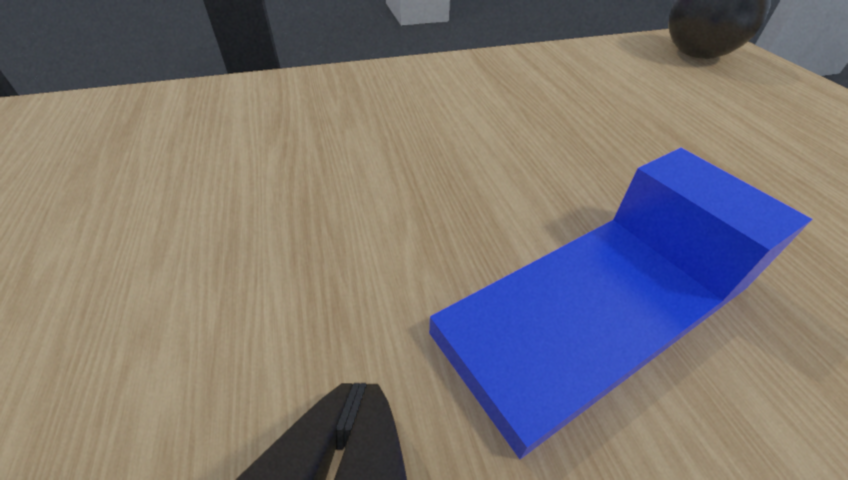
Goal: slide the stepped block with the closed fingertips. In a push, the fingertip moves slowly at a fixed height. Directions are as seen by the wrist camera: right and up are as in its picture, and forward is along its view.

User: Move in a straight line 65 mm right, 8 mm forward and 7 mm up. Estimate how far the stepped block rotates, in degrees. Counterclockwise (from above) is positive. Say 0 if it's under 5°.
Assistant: 11

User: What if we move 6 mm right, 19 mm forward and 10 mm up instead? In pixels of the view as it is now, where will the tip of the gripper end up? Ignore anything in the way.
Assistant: (386, 342)

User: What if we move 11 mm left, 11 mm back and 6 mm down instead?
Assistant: (312, 428)

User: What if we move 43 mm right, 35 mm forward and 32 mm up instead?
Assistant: (488, 270)
